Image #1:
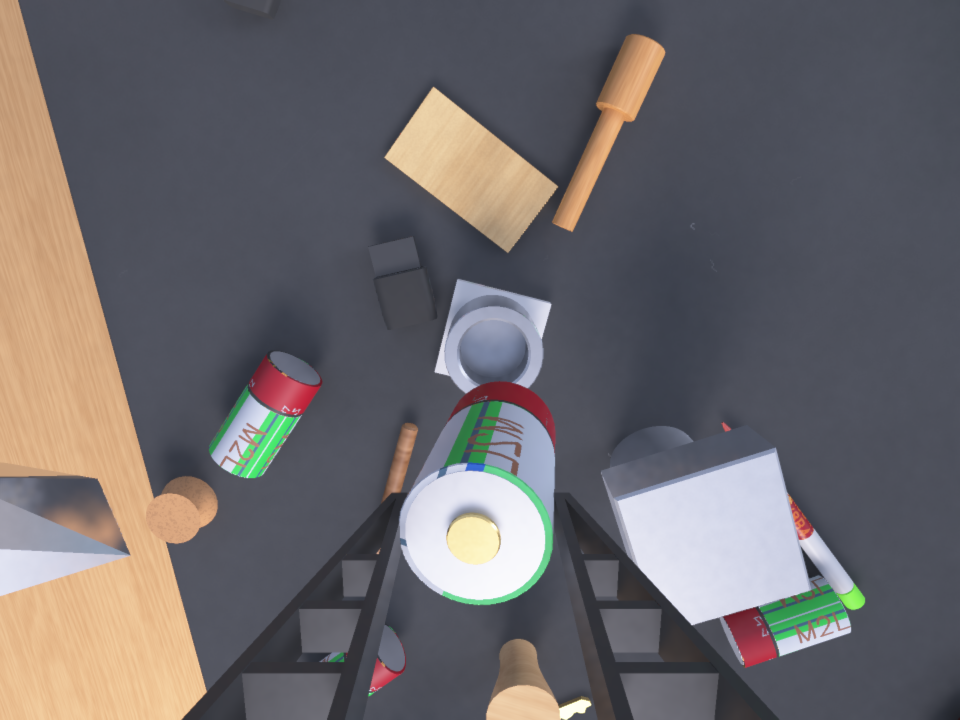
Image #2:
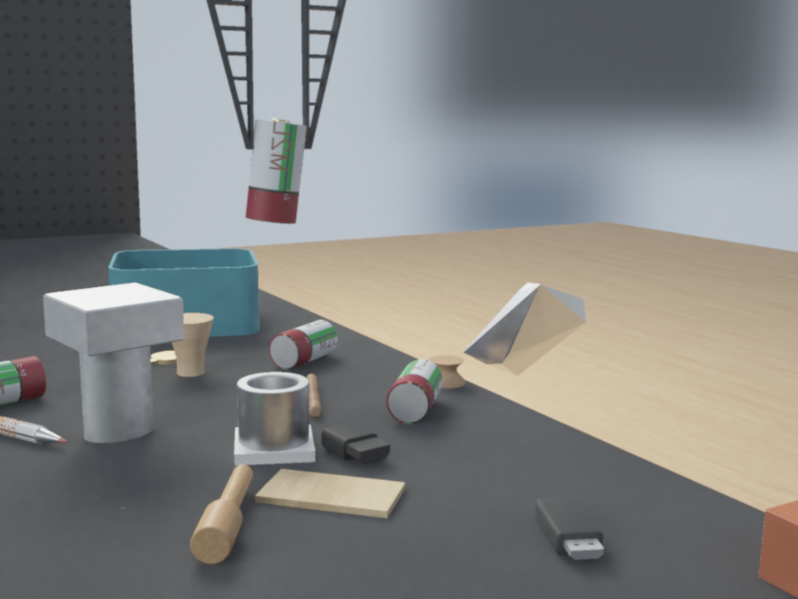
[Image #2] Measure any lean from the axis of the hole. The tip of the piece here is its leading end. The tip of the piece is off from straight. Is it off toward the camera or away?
toward

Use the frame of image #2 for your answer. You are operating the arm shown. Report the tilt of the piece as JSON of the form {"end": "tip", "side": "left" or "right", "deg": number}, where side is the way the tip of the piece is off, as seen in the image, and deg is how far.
{"end": "tip", "side": "left", "deg": 7}

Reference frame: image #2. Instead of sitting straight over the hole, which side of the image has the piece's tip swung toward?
Left
